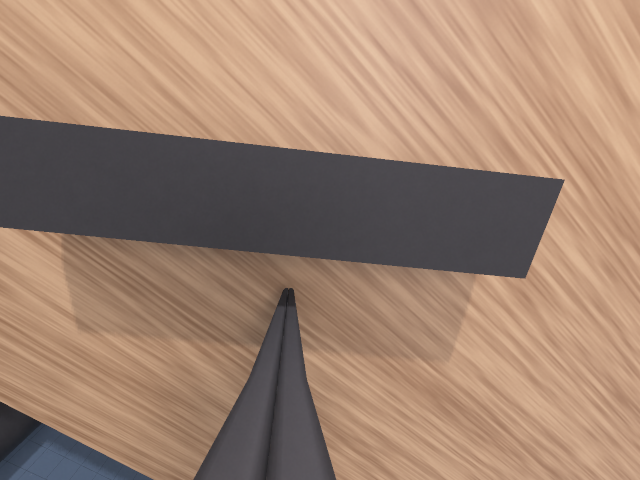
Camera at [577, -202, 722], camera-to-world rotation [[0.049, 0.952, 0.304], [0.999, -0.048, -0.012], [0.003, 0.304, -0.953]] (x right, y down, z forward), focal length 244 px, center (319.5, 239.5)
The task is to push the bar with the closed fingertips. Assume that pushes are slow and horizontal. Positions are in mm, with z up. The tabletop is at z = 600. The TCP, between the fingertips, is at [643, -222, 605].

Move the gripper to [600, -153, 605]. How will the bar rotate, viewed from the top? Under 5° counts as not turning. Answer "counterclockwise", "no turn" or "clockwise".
counterclockwise

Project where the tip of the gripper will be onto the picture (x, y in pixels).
[424, 206]

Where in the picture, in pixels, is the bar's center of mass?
[280, 198]

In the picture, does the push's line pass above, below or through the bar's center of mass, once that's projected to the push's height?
Below it
